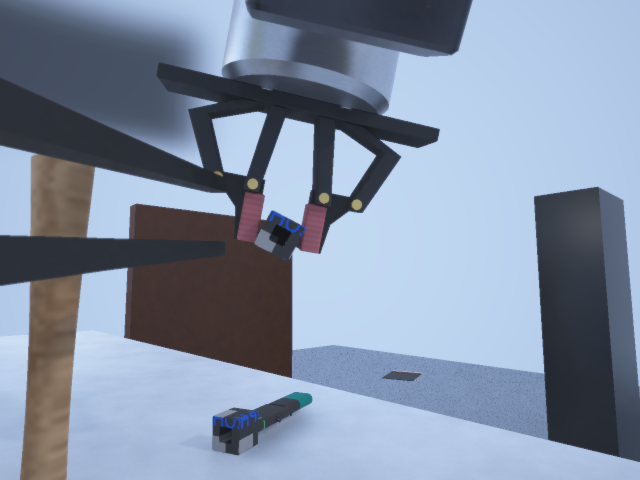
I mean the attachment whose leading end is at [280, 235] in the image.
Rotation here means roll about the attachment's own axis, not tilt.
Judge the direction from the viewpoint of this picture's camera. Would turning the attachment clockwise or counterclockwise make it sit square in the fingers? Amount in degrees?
18° counterclockwise
